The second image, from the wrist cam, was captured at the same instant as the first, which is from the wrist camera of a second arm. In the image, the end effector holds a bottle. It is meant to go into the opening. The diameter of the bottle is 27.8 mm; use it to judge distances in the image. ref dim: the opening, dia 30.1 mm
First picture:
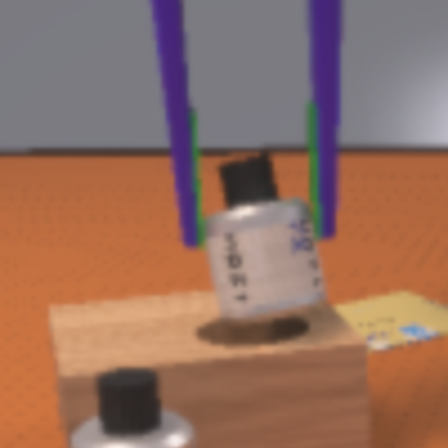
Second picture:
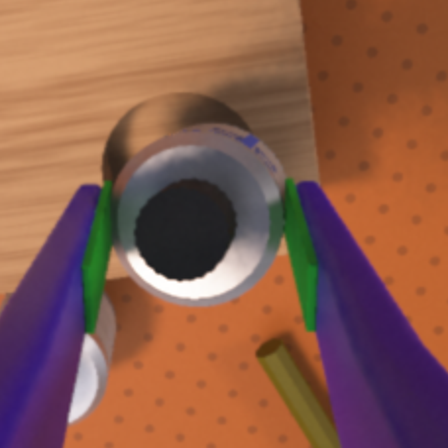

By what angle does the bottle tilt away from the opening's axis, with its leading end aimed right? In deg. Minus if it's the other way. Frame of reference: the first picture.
+8

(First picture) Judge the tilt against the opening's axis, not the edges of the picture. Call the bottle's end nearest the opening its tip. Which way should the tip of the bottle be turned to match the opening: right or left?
Left

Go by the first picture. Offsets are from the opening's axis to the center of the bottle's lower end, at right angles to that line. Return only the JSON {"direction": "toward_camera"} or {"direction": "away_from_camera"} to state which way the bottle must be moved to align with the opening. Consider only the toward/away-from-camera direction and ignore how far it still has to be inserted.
{"direction": "away_from_camera"}

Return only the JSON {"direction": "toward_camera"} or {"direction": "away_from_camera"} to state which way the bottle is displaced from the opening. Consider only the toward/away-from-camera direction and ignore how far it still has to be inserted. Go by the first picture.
{"direction": "toward_camera"}

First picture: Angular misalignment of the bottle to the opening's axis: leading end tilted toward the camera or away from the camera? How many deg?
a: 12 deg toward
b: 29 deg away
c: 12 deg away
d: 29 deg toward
a

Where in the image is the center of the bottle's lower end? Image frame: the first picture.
x=275, y=315

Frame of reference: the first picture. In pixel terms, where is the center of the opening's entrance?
x=252, y=329

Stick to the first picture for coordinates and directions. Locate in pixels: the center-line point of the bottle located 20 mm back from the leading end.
x=260, y=238

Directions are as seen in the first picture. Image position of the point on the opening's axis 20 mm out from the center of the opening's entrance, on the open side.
x=248, y=254

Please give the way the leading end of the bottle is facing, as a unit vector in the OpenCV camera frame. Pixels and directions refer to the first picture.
[0.20, 0.98, 0.10]

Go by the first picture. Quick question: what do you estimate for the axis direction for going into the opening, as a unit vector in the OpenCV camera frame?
[0.05, 0.95, 0.31]

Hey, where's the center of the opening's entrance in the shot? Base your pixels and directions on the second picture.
x=181, y=170

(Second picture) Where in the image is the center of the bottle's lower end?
x=214, y=198

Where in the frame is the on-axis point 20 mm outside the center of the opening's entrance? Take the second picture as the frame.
x=180, y=207

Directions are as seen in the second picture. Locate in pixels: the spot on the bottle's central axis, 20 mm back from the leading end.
x=199, y=214

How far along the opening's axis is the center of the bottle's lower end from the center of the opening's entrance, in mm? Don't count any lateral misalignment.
4.5 mm

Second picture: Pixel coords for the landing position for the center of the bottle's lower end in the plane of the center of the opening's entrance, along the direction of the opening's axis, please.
x=213, y=190

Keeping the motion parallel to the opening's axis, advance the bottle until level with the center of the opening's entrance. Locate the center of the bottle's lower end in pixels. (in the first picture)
x=276, y=332
